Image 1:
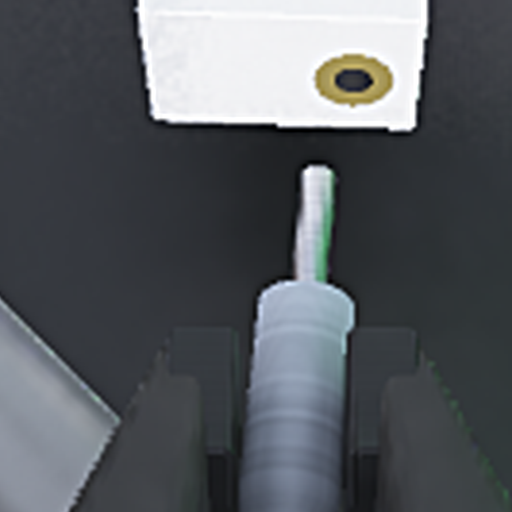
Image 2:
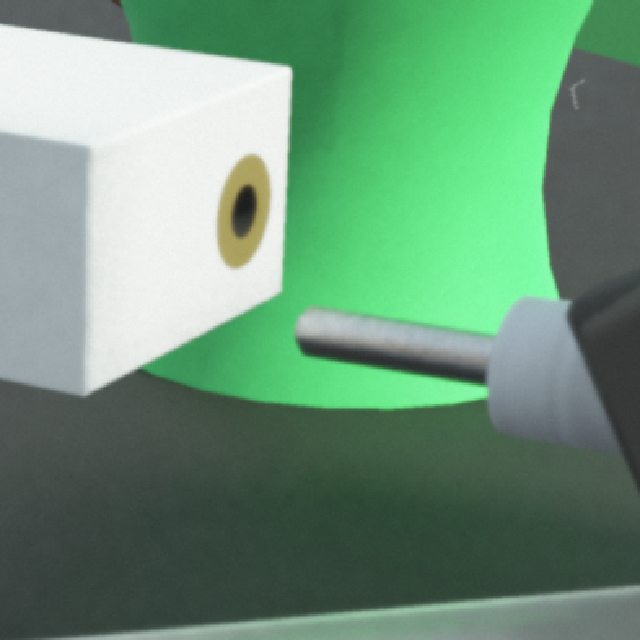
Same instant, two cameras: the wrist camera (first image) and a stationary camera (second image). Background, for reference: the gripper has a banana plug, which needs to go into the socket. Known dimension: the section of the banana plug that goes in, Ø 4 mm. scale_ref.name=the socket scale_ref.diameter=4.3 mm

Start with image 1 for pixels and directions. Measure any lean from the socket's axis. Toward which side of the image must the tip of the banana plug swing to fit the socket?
Left
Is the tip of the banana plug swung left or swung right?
It's swung right.
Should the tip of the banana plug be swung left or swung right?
It should be swung left.
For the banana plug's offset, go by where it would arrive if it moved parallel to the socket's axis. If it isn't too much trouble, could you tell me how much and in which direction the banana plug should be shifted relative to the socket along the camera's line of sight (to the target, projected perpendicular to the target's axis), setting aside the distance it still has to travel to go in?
7 mm toward the camera
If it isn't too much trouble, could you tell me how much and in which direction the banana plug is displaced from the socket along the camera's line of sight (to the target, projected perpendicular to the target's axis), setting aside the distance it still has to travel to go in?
7 mm away from the camera
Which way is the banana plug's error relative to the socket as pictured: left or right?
Left
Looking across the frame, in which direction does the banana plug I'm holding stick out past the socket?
To the left.
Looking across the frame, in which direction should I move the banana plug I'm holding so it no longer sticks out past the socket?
To the right.
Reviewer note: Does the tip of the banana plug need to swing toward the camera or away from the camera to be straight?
The tip needs to swing 2.4° toward the camera.
